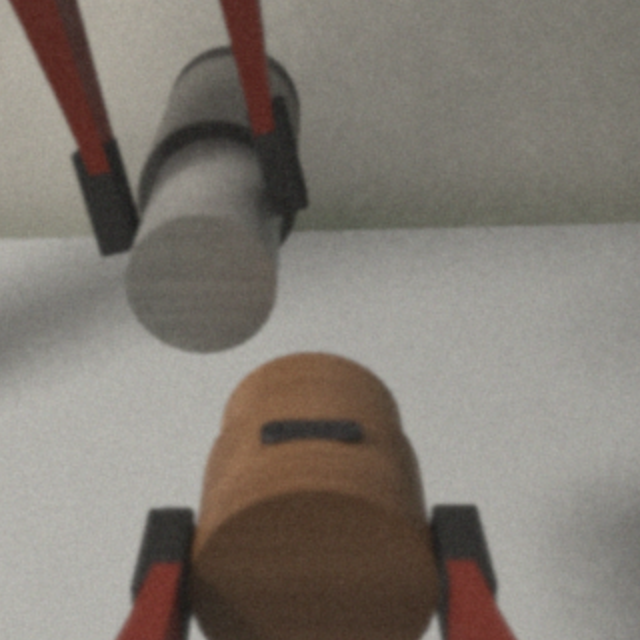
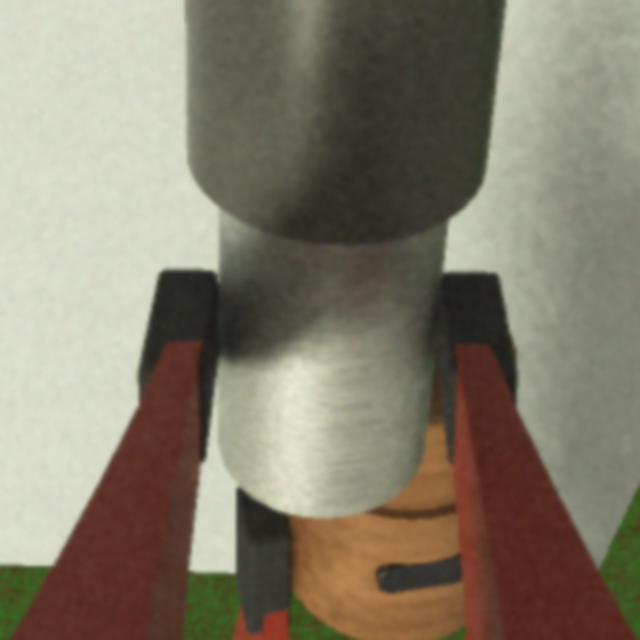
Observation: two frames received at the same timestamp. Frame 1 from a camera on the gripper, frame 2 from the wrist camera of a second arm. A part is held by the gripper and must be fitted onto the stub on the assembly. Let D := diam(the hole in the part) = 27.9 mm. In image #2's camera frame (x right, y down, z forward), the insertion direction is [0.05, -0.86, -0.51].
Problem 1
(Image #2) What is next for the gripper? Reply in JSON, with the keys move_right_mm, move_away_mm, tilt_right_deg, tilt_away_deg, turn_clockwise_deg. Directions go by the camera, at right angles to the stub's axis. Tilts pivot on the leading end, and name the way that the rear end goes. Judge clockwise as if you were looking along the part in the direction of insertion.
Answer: {"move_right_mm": -10.8, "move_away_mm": -27.6, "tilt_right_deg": 0, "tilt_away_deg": 0, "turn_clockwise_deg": 0}
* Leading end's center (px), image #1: (311, 431)
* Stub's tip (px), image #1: (201, 286)
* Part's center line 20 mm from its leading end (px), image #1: (312, 498)
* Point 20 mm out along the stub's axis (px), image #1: (191, 339)
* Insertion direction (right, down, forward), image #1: [0.01, -0.44, 0.90]
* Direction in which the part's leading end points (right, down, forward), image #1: [0.01, -0.44, 0.90]
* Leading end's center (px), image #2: (409, 346)
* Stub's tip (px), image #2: (321, 435)
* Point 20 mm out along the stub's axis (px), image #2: (315, 546)
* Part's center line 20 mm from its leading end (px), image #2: (400, 447)
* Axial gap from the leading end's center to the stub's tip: 9.2 mm
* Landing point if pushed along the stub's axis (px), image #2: (414, 296)
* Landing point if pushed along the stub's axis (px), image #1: (311, 404)
